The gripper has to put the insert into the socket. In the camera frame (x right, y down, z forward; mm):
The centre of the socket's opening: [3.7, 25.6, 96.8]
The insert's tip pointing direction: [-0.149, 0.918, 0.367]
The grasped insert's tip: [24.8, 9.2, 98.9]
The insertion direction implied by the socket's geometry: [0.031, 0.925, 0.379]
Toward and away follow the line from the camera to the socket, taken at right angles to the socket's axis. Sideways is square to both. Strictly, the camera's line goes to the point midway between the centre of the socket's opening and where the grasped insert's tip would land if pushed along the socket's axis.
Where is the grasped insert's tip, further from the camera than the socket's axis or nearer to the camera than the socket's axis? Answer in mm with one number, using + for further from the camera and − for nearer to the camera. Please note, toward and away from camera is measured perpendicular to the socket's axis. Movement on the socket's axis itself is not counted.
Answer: 11
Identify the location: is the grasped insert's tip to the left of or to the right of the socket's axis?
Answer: Right
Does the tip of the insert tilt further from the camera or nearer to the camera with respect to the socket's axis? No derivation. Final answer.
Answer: Nearer
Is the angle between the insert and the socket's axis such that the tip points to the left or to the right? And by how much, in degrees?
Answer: 10 degrees left
